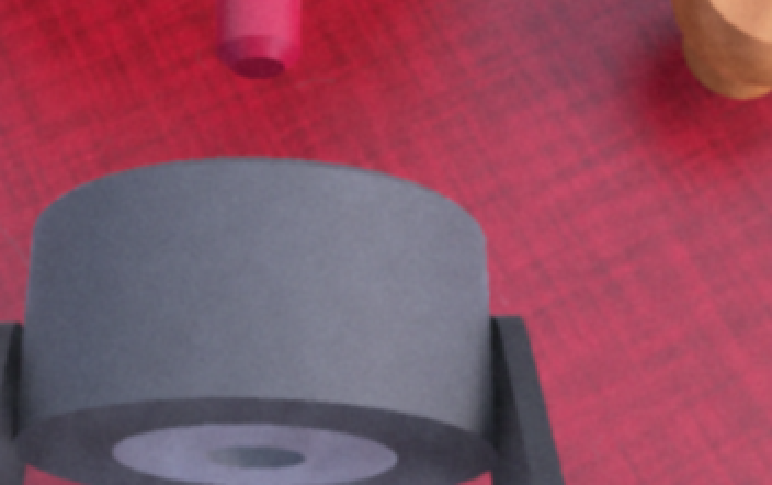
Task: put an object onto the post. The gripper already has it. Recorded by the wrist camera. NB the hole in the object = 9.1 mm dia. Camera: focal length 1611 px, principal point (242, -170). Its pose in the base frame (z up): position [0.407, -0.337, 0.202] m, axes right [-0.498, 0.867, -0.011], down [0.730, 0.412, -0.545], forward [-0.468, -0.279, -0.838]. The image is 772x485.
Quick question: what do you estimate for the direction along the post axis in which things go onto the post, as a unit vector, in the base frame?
[-0.87, -0.50, 0.00]

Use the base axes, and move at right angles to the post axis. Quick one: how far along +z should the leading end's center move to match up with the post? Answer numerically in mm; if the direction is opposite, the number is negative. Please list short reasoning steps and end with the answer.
Move right ≈ 0.1 mm, along [-0.50, 0.87, 0.00]
Move farther from the camera ≈ 2.8 mm, along [0.00, 0.00, -1.00]
z: 0.1 × 0.0 + 2.8 × -1.0 = -2.8 mm
So: -2.8

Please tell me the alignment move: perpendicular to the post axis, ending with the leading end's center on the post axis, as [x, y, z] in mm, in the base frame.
[-0.1, 0.1, -2.8]

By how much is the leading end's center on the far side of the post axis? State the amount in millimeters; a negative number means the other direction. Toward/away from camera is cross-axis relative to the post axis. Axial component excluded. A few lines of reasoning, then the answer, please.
Leading end at (258, 237), post at (258, 68)
Gap along the axis ≈ 18.7 mm
Pushed straight on, it lands at (257, 56)
Its miss has a component of 11.6 px closer to the camera
Scale that way ≈ 4.19 px/mm
Offset = 11.6 / 4.19 = 2.8 mm
So: -2.8

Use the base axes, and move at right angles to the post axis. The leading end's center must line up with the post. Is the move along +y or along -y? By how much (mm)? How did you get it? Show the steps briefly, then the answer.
Move right ≈ 0.1 mm, along [-0.50, 0.87, 0.00]
Move farther from the camera ≈ 2.8 mm, along [0.00, 0.00, -1.00]
y: 0.1 × 0.87 + 2.8 × 0.0 = 0.1 mm
So: 0.1 mm +y

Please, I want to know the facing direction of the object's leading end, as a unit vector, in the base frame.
[-0.88, -0.48, 0.00]
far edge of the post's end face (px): (258, 79)
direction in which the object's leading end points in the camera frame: [0.02, -0.84, 0.54]
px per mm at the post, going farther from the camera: 4.1
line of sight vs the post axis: 65°
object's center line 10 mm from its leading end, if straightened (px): (259, 345)
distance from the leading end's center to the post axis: 2.8 mm
